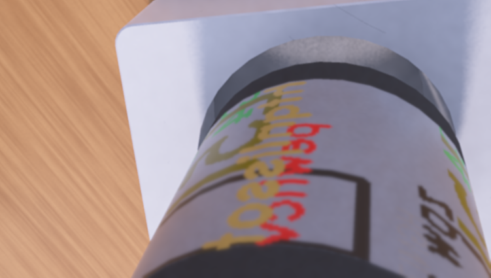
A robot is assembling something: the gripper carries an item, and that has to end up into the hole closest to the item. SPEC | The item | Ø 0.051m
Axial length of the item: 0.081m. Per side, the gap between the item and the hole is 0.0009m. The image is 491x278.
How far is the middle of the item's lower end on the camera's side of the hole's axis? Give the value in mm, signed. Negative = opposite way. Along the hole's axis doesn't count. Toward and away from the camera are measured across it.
-1.3
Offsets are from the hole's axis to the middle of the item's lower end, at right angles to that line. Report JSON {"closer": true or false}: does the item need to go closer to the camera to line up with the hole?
{"closer": true}
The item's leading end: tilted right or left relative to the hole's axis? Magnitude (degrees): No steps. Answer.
right, 8 deg
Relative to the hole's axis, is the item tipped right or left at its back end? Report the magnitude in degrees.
left, 8 deg
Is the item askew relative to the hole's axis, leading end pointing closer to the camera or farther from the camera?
closer
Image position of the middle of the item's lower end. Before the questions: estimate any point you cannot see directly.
(328, 177)
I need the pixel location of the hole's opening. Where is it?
(323, 161)
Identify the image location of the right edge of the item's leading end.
(453, 171)
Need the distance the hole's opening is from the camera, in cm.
12.8 cm
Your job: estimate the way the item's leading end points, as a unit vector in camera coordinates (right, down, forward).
[0.24, -0.44, 0.87]
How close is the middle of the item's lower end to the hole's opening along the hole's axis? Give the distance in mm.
5.3 mm
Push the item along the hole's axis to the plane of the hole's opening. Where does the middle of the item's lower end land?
(326, 166)
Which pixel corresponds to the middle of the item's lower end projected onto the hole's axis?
(325, 172)
